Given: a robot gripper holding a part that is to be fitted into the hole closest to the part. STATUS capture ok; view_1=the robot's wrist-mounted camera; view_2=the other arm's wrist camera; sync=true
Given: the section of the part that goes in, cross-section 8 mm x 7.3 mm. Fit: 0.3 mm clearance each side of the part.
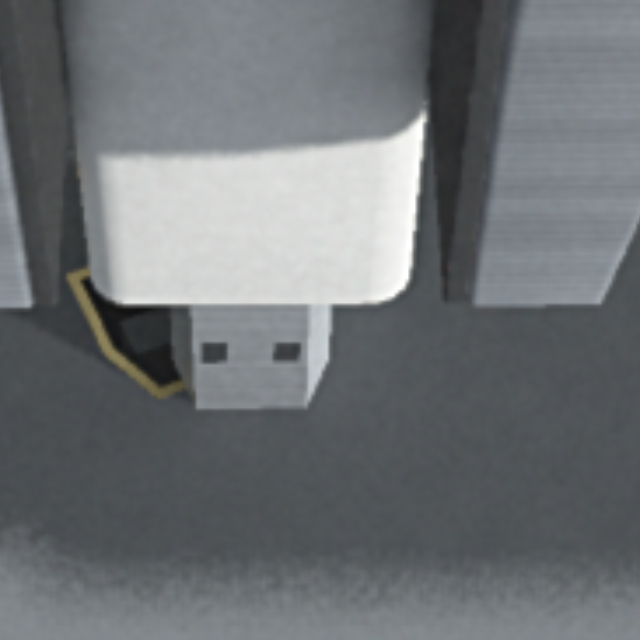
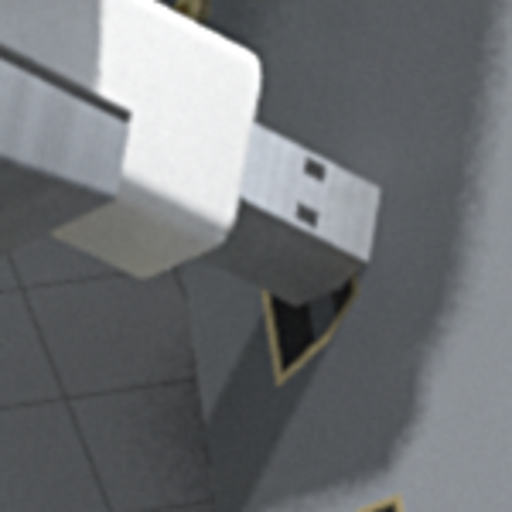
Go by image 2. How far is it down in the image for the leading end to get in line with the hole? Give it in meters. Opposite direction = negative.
0.0044
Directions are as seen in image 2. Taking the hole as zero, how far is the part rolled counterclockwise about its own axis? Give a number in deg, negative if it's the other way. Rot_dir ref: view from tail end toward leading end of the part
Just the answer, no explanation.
-25
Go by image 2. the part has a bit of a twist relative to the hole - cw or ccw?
cw
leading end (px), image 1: (250, 348)
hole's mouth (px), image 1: (183, 308)
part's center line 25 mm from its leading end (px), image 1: (248, 46)
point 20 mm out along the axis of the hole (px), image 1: (170, 73)
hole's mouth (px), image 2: (311, 298)
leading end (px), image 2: (341, 241)
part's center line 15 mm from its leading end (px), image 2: (167, 152)
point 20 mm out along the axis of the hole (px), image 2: (76, 180)
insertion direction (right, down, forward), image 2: [0.84, 0.39, 0.37]
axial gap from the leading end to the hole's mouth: 0.0002 m
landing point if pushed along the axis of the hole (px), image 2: (343, 242)
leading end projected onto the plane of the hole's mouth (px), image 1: (250, 350)
